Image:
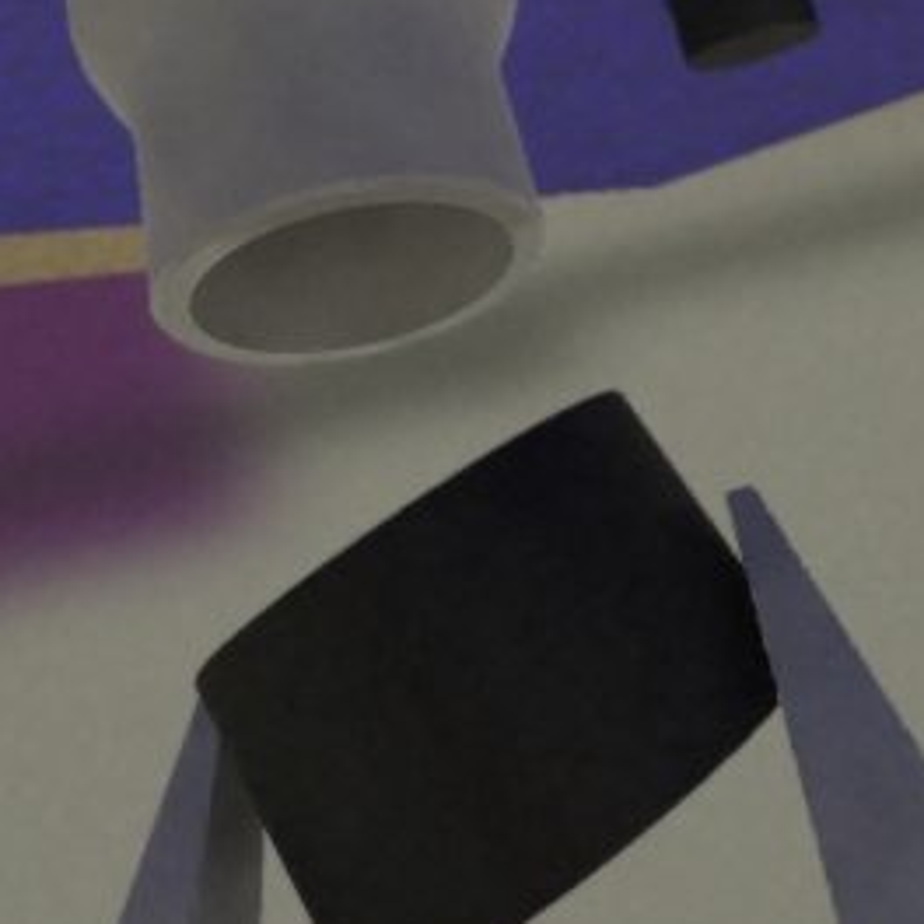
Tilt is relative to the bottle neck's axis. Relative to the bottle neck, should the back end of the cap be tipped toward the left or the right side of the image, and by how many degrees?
Toward the left side, 20 degrees
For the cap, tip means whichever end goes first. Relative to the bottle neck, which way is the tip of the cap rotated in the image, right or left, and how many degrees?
Left, 20 degrees
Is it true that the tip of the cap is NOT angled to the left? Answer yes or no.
no
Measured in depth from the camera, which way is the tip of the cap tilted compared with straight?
Toward the camera
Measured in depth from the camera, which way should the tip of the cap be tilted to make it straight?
Away from the camera
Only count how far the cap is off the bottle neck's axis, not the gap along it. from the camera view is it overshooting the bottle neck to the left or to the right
to the right
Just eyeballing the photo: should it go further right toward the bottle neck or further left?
It should go further left.
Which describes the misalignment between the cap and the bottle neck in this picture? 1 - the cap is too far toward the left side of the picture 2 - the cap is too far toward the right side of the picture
2
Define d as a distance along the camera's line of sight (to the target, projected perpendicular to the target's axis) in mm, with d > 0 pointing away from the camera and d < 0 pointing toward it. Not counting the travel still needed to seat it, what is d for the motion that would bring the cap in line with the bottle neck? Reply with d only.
-3.2
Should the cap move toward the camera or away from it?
toward
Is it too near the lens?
No
